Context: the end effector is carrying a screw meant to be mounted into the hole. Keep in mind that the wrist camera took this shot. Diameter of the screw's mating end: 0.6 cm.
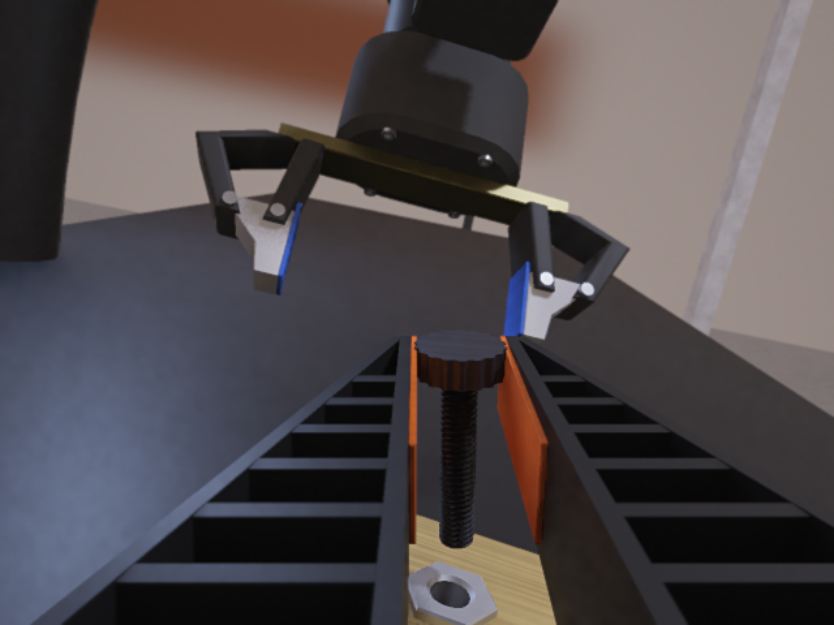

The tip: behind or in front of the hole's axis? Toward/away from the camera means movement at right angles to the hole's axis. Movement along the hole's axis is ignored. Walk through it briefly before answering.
Tip at (456, 538), hole at (451, 590)
Gap along the axis ≈ 7.9 mm
Pushed straight in, it lands at (446, 579)
Its miss has a component of 10.1 px away from the viewer
Scale that way ≈ 3.59 px/mm
Offset = 10.1 / 3.59 = 2.8 mm
Answer: behind
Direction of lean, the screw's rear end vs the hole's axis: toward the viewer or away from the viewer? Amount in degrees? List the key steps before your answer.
If it were straight, the screw would be seen about 59° from end-on
It's seen about 54° from end-on
Its rear end leans 59 - 54 = 5° toward the viewer, so its tip points away from the viewer
Answer: toward, 5 deg
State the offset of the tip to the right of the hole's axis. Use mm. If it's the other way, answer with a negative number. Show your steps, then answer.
Tip at (456, 538), hole at (451, 590)
Gap along the axis ≈ 7.9 mm
Pushed straight in, it lands at (446, 579)
Its miss has a component of 6.7 px to the left
Scale that way ≈ 5.92 px/mm
Offset = 6.7 / 5.92 = 1.1 mm
Answer: -1.1
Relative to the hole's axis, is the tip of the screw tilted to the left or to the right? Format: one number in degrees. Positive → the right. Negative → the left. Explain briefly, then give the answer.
Tip at (456, 538)
30 mm back along its center line: (459, 375)
If it were straight, that would be at (495, 374)
The difference has a component of 33.6 px to the left
At about 6.35 px/mm, that's 33.6 / 6.35 = 5.3 mm
Its rear end leans asin(5.3 / 30) = 10° that way, so its tip points to the right
Answer: 10
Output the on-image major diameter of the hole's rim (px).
42 px
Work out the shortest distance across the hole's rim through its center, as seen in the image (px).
25 px
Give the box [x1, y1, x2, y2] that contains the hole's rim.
[431, 577, 471, 604]
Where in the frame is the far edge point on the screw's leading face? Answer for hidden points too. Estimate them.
(458, 528)
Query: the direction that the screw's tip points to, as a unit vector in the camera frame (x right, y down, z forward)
[0.00, 0.96, 0.29]
